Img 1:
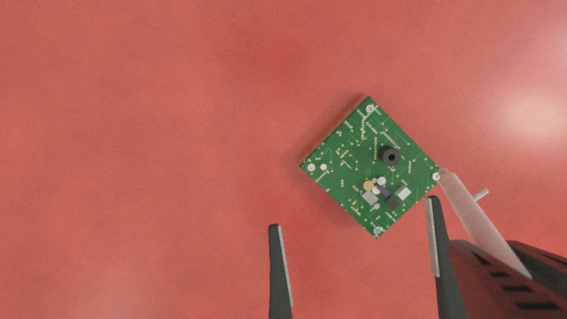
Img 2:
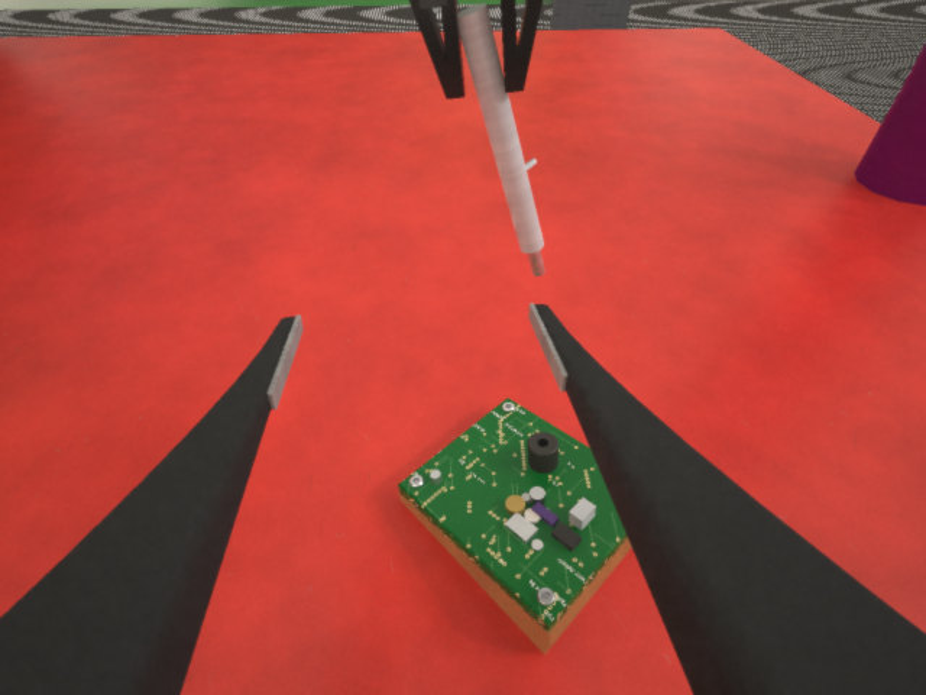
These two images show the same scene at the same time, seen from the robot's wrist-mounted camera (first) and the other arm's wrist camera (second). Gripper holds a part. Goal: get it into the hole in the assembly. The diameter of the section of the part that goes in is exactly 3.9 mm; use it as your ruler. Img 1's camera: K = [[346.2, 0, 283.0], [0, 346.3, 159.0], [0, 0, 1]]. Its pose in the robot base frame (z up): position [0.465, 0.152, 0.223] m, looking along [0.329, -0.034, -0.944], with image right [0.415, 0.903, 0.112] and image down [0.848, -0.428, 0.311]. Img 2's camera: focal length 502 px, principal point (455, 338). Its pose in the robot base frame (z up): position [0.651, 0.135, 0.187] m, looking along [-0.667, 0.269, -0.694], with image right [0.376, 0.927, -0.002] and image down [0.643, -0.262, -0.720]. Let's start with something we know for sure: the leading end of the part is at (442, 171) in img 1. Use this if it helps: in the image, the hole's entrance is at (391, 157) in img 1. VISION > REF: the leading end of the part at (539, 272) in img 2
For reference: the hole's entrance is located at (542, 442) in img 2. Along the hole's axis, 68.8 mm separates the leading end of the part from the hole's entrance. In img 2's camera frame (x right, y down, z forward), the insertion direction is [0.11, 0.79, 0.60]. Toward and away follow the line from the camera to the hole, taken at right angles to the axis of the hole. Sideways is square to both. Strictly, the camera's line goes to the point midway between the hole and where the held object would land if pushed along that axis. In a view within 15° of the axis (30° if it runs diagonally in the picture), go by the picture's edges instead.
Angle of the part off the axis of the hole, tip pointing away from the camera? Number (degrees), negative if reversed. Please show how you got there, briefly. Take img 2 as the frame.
If it were straight, the part would be seen about 60° from end-on
It's seen about 53° from end-on
Its rear end leans 60 - 53 = 7° towards the camera, so its tip points away from the camera
So: 7
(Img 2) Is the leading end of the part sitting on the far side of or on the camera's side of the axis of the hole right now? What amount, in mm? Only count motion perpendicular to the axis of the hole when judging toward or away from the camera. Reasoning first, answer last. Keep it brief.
Img 2: tip at (539, 272), hole at (542, 442)
Img 1: tip at (442, 171), hole at (391, 157)
Let g be the gap along the axis, d the offset away from img 2's camera, and s the offset to the right in img 2
s ≈ -0.5 mm
In img 2 it looks 50.9 mm out along the axis: 0.65 g + 0.76 d = 50.9
In img 1 it looks -6.6 mm across the axis (down is positive): -0.88 d - 0.48 s = -6.6
Solving: g = 69.2 mm, d = 7.8 mm
So: far side, 7.8 mm
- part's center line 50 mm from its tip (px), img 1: (482, 232)
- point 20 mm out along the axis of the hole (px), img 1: (402, 164)
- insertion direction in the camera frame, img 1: [0.01, -0.20, 0.98]
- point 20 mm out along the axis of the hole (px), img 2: (542, 404)
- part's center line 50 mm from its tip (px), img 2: (496, 111)
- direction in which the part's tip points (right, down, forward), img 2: [0.31, 0.69, 0.65]
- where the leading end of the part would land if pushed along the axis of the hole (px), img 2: (541, 427)
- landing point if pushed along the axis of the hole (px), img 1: (392, 145)
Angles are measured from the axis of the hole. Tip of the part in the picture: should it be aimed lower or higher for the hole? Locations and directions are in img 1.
lower
